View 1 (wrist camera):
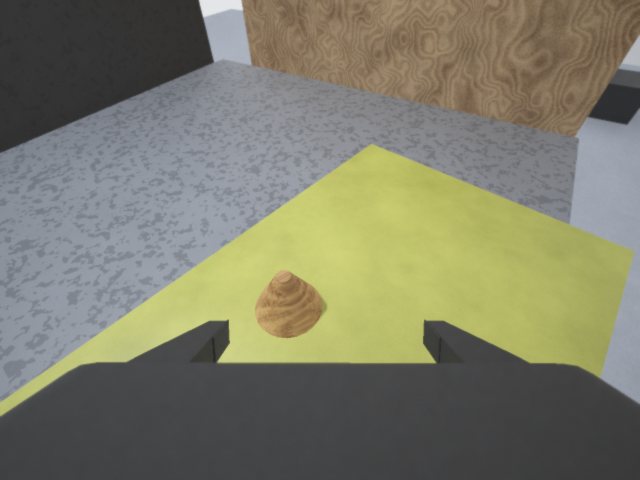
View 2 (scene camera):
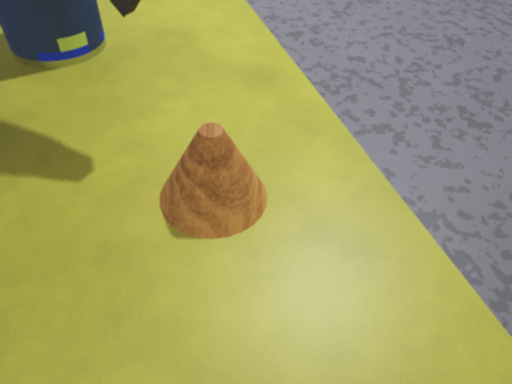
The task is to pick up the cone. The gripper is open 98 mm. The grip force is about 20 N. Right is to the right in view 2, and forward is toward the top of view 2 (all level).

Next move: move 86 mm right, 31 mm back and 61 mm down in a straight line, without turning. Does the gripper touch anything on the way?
No
